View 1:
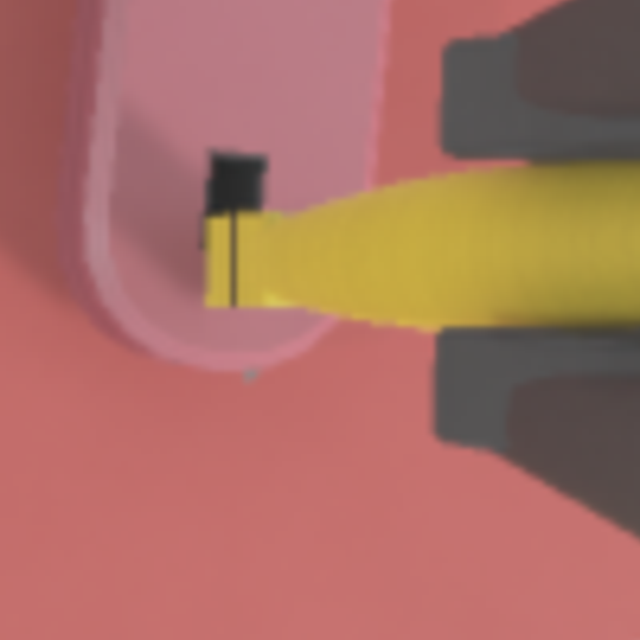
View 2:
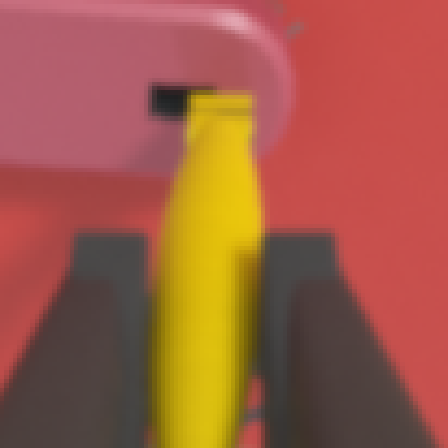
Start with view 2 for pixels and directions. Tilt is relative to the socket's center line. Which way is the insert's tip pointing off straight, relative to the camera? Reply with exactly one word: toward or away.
away
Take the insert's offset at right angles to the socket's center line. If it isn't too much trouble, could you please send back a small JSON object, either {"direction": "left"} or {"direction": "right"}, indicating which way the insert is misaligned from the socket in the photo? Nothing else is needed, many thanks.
{"direction": "right"}
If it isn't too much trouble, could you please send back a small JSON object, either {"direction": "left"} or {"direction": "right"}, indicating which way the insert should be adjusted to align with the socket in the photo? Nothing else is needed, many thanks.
{"direction": "left"}
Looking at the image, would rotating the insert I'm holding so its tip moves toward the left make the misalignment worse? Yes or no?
No
